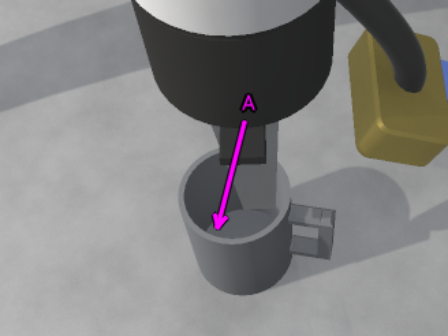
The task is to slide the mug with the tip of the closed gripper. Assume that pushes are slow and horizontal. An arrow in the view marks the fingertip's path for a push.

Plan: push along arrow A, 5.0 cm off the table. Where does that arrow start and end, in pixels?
From [244, 122] to [217, 226]

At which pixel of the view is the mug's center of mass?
[250, 228]

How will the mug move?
It slides, and turns counterclockwise by about 35° (seen from above).
